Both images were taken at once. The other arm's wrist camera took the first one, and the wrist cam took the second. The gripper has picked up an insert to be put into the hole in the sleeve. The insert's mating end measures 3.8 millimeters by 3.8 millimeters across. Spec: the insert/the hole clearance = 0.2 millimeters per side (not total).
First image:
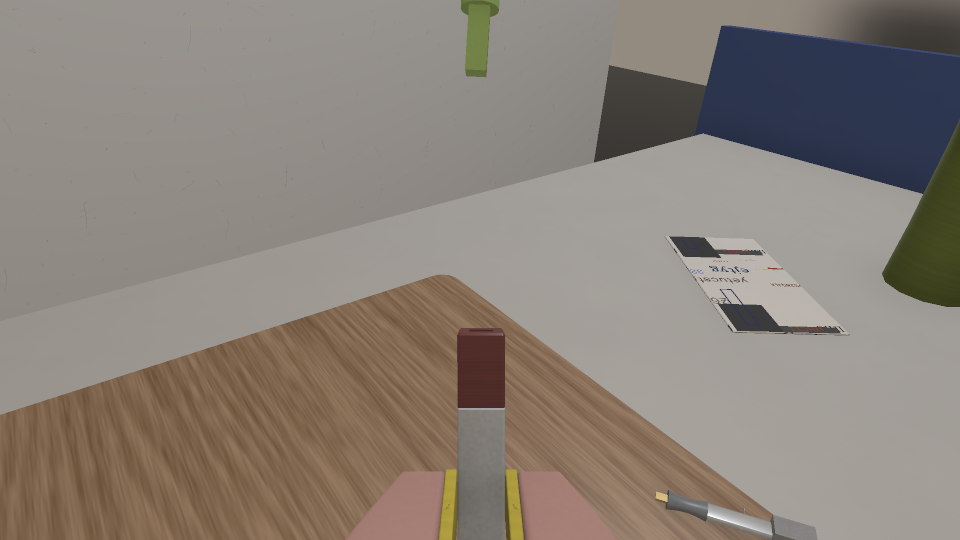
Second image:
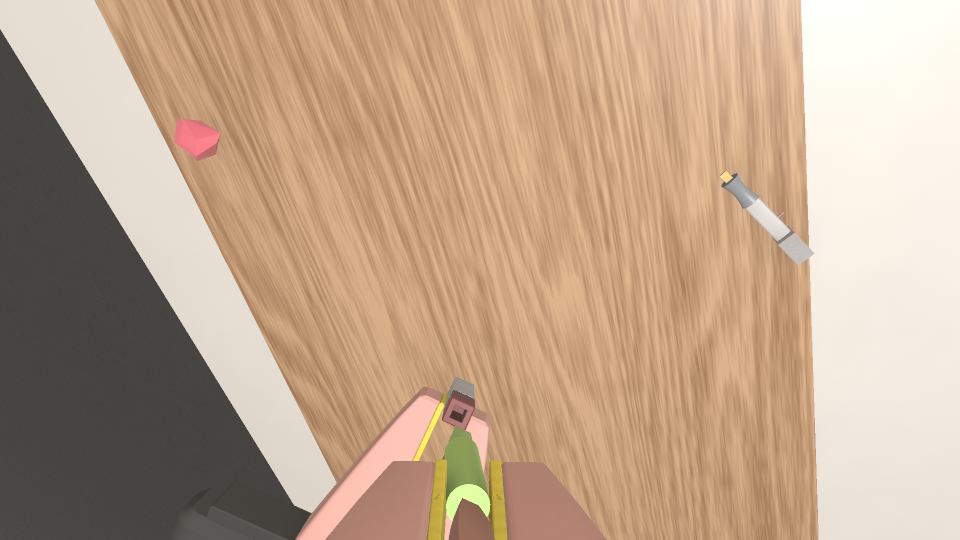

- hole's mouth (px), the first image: (481, 330)
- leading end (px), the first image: (475, 73)
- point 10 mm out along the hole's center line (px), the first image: (481, 273)
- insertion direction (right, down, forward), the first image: [0.00, 1.00, 0.02]
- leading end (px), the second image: (459, 436)
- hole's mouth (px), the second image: (458, 413)
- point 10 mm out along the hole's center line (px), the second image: (457, 421)
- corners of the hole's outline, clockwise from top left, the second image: (455, 404), (467, 410), (461, 422), (449, 417)
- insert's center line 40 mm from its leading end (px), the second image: (469, 513)
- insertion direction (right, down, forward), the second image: [-0.02, 0.03, 1.00]
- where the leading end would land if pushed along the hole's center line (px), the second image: (462, 396)
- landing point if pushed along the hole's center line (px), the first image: (475, 326)
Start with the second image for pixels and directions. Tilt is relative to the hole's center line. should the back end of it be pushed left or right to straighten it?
left
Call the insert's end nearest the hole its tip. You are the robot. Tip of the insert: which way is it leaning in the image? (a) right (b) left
b
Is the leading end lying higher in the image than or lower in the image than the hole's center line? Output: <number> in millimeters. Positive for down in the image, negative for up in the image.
-5.3
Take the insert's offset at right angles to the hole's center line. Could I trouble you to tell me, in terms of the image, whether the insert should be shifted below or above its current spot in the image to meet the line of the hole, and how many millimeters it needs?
Below, 5.3 mm
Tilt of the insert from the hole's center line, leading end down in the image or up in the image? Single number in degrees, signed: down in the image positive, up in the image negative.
-2
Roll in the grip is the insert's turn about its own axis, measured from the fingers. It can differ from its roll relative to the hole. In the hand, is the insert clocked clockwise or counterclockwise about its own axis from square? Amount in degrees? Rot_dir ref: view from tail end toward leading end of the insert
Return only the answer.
clockwise, 25°
